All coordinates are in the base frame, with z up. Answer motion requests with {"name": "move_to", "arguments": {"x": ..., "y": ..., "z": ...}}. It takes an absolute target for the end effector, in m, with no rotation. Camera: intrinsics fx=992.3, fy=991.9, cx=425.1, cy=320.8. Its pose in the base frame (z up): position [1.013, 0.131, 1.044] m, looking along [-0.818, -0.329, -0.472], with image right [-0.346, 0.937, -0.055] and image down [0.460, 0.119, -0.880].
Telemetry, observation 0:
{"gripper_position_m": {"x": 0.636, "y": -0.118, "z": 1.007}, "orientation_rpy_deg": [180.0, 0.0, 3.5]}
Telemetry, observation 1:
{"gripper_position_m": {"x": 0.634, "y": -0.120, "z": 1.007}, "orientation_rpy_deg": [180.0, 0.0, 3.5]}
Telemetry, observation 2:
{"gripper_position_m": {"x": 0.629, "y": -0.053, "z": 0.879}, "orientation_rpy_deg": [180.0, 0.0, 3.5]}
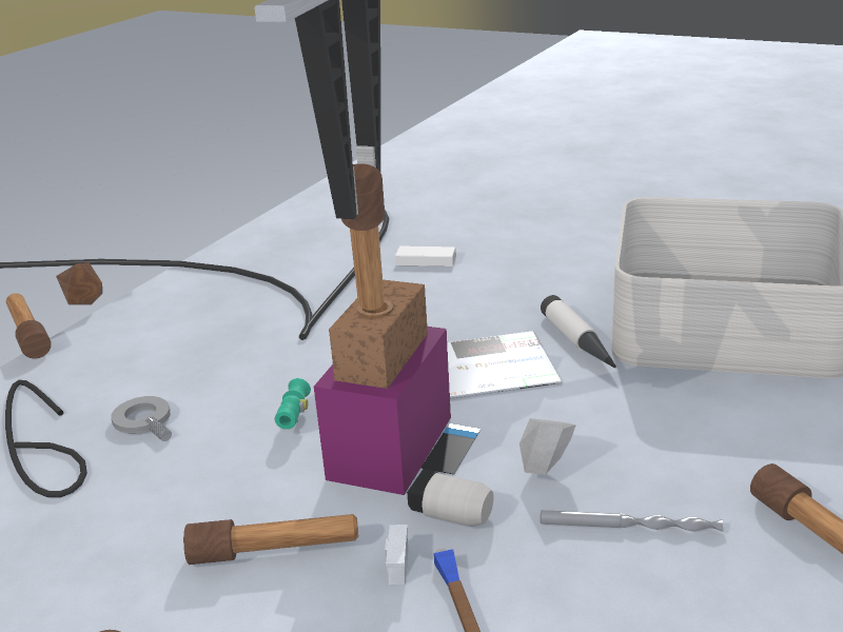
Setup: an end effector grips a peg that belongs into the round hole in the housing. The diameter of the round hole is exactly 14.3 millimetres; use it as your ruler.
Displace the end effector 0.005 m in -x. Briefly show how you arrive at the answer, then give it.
Now at {"x": 0.629, "y": -0.053, "z": 0.879}
Move by {"x": -0.005, "y": 0.000, "z": 0.000}
x: 0.629 - 0.005 = 0.624
y: -0.053 + 0.000 = -0.053
z: 0.879 + 0.000 = 0.879
=> {"name": "move_to", "arguments": {"x": 0.624, "y": -0.053, "z": 0.879}}
